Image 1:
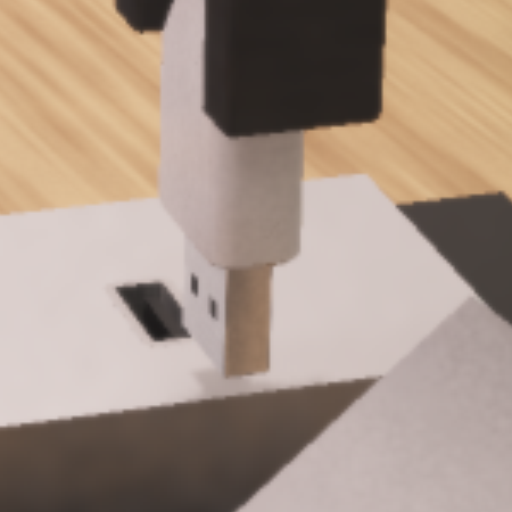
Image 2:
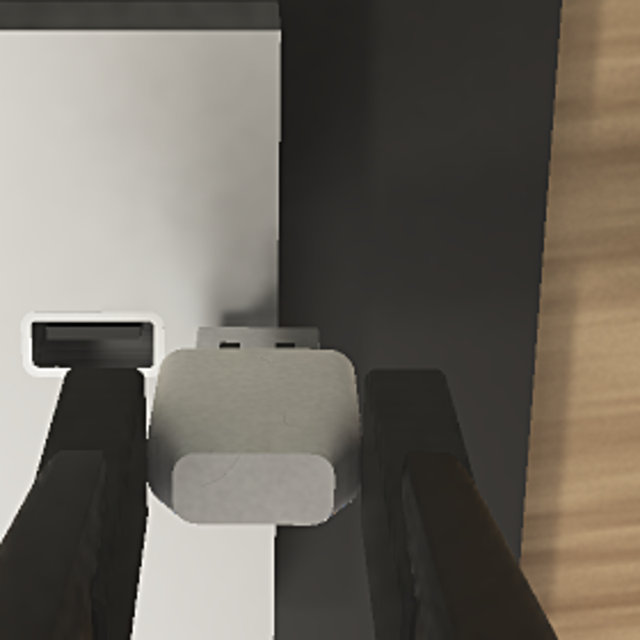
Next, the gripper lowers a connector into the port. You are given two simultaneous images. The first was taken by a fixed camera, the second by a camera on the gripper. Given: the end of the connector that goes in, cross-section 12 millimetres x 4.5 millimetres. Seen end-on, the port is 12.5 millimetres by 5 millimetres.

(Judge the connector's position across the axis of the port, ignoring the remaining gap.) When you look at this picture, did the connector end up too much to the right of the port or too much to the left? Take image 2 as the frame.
right

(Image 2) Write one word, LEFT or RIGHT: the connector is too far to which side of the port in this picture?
RIGHT

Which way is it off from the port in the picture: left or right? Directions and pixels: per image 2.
Right

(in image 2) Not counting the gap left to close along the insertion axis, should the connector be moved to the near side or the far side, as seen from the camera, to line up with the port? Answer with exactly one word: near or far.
far

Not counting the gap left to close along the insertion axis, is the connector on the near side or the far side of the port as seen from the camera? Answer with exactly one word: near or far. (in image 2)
near
